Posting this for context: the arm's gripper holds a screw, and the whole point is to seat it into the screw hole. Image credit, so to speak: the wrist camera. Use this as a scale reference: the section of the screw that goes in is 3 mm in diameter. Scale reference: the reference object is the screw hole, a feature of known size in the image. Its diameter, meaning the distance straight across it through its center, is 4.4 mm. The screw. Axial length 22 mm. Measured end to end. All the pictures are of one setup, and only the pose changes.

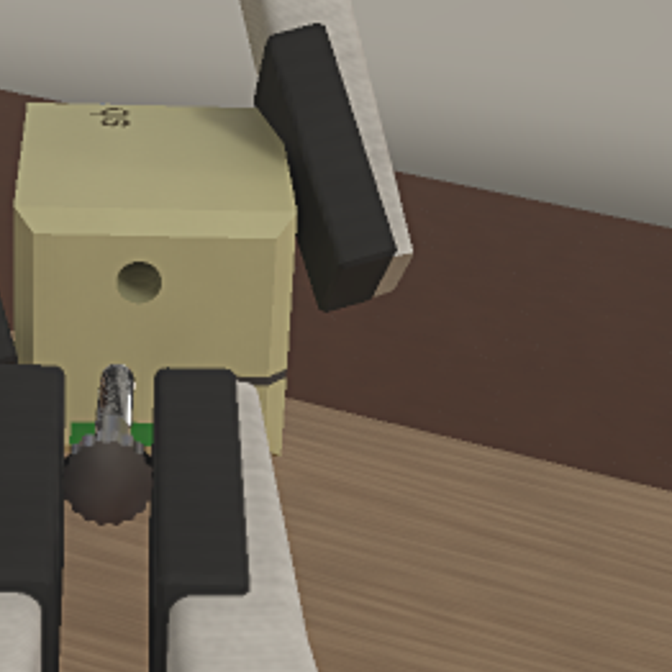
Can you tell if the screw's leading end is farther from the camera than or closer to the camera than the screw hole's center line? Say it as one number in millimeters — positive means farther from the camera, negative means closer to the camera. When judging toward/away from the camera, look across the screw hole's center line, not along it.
-0.1

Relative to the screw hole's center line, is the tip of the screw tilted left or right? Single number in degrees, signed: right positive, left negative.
+2

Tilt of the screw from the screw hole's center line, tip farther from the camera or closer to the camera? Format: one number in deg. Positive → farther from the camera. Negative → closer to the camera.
+5

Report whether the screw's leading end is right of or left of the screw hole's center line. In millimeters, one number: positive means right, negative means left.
-1.9
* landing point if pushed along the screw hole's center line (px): (118, 282)

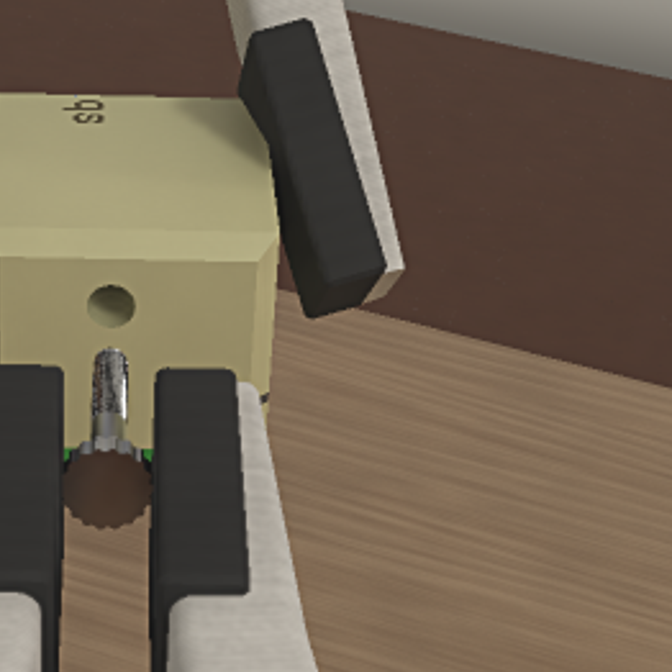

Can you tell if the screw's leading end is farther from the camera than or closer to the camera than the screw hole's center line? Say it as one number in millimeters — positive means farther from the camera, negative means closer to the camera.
+0.6

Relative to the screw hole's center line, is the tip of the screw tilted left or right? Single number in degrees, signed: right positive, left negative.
0

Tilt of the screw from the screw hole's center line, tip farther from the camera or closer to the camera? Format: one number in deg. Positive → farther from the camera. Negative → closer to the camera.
+4

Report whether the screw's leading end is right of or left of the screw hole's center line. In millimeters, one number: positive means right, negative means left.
+0.1
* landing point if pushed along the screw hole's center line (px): (111, 312)

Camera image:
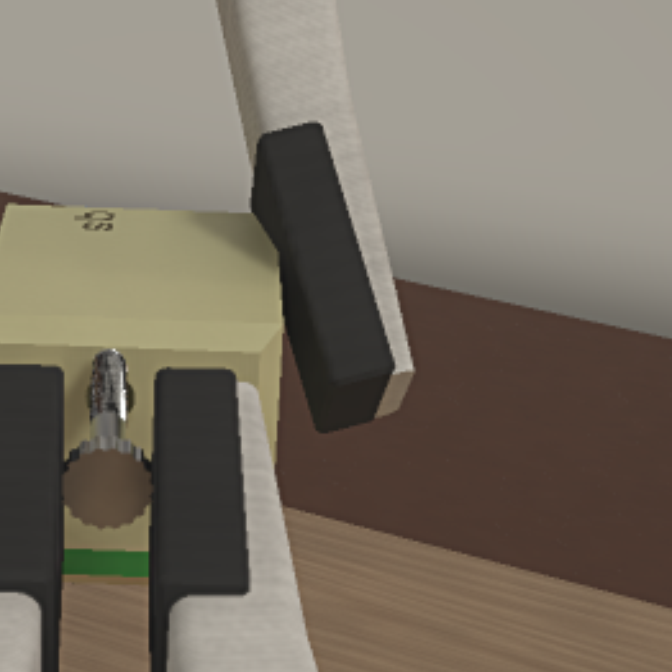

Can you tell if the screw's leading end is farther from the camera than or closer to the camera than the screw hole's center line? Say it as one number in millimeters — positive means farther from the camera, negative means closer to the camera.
-3.7

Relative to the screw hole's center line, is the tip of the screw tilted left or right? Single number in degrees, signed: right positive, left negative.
-3

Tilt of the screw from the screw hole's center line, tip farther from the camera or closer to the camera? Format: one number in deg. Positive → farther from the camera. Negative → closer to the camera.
-3

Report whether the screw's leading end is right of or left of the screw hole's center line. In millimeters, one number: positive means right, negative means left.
-0.4
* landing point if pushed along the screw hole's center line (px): (110, 358)

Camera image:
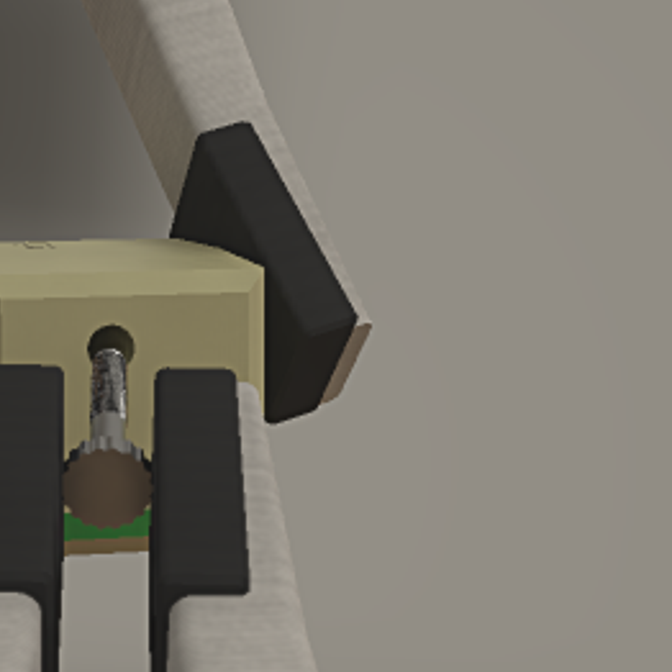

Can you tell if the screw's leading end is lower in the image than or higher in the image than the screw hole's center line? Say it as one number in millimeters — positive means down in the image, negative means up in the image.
-0.2

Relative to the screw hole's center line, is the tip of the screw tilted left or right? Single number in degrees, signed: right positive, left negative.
+10

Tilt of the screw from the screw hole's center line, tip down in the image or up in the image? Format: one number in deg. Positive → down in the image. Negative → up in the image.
-17

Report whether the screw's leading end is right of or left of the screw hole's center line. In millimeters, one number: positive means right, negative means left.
-1.9
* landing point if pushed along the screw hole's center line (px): (90, 347)

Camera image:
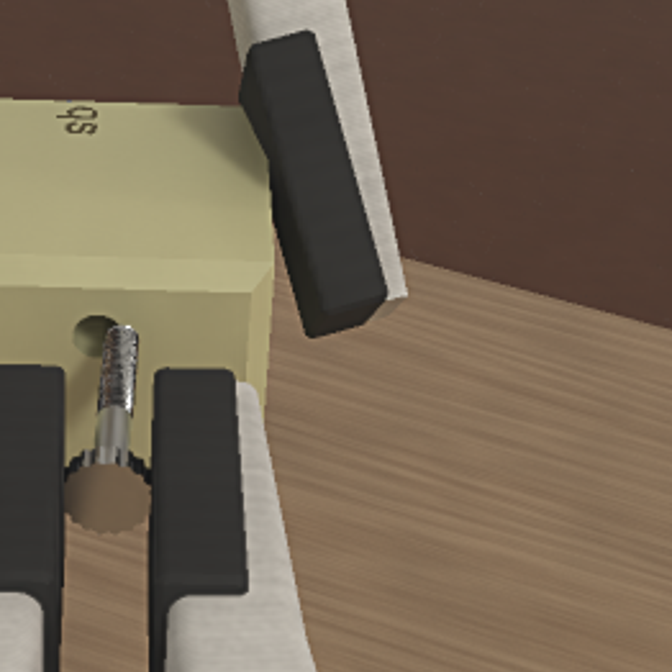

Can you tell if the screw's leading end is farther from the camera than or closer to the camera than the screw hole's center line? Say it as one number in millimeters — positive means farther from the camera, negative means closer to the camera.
-0.2

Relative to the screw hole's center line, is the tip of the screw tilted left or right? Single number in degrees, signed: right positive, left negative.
+2

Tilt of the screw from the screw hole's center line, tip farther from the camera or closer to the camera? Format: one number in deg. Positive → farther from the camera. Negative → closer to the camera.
-3

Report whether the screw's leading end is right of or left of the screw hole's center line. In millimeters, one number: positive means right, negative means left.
+2.1
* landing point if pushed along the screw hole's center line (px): (122, 335)

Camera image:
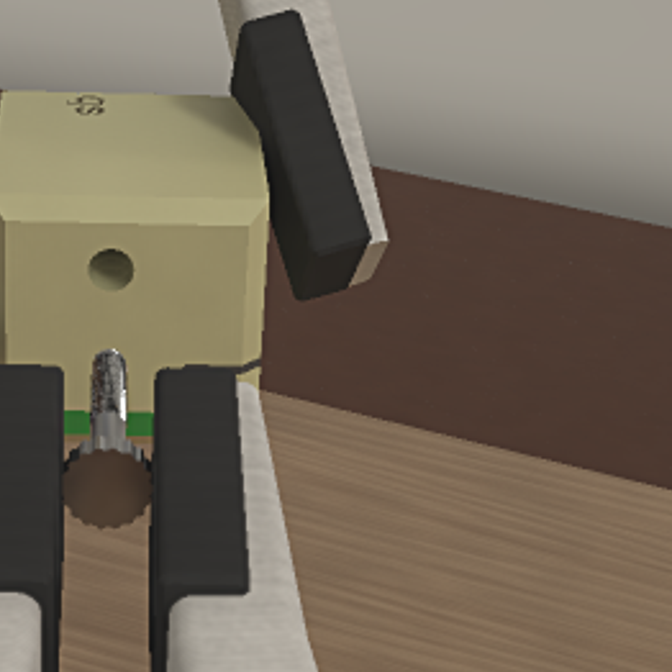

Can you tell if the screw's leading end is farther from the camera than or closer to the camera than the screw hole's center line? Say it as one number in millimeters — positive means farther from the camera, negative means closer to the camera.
0.0

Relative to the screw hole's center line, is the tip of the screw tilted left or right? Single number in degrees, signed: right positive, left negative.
0

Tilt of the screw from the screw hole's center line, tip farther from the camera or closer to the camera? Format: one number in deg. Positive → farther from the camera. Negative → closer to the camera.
0

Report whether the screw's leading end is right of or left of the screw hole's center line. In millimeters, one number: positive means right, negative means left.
0.0
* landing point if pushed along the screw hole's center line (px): (111, 270)

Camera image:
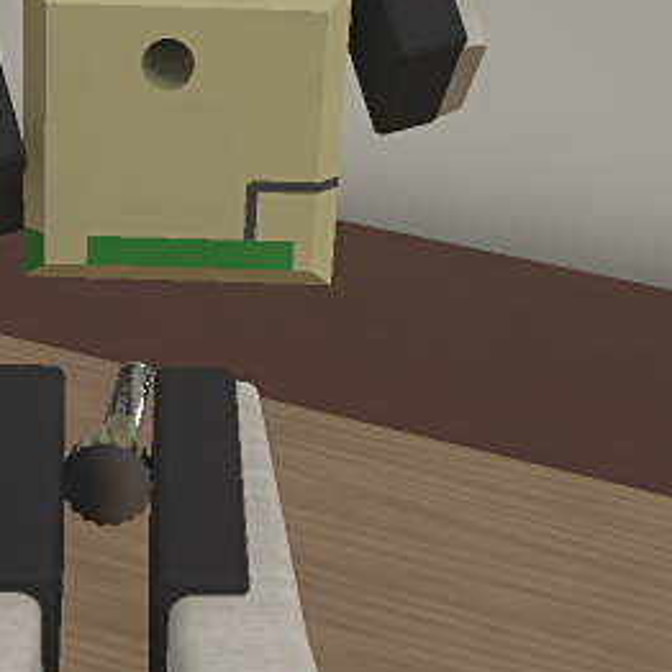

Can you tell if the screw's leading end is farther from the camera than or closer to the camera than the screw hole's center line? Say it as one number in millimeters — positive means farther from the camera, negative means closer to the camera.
+26.4

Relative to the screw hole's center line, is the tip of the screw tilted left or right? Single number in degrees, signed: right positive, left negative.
+5

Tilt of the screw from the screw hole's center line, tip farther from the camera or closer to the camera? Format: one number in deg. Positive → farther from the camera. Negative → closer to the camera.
+2

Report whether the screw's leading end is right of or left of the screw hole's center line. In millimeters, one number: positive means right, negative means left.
-2.0
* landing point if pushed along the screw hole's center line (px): (135, 359)

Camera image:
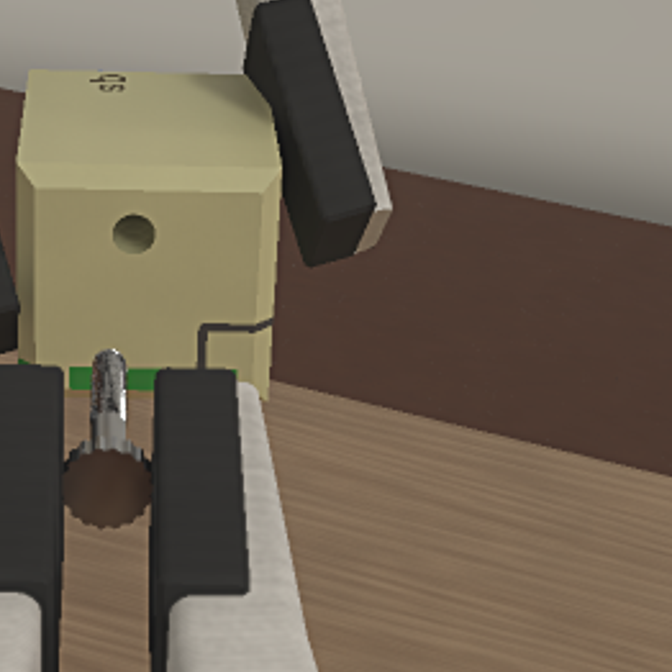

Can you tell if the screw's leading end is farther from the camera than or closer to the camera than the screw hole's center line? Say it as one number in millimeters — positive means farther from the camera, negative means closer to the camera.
-2.3

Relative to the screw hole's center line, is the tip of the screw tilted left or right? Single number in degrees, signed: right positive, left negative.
0

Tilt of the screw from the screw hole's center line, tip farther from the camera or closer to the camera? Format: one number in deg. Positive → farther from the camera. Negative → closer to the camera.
0

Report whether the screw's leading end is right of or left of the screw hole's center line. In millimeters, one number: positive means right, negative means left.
-2.2
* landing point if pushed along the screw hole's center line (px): (112, 212)
